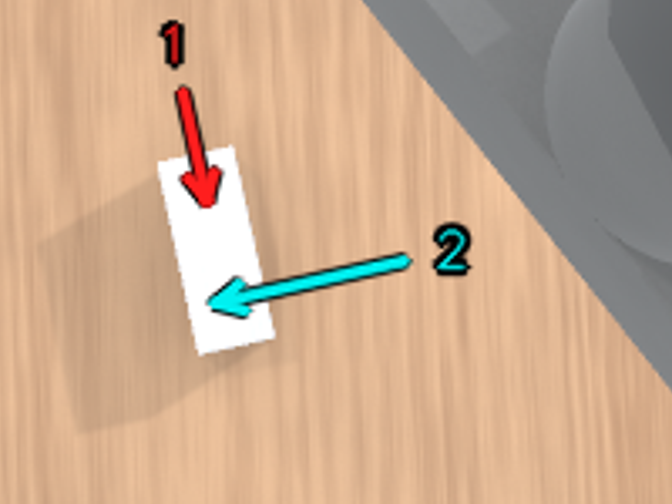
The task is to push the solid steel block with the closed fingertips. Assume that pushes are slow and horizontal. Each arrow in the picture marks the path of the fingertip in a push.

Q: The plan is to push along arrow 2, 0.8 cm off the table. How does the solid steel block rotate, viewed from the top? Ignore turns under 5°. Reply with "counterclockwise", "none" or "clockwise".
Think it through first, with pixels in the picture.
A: The push goes from [404, 261] to [215, 303].
In the picture, it goes mostly left.
The center of mass is at [217, 251].
The push's line passes below the center of mass.
Pushing left, below the center of mass, turns it clockwise.
Answer: clockwise
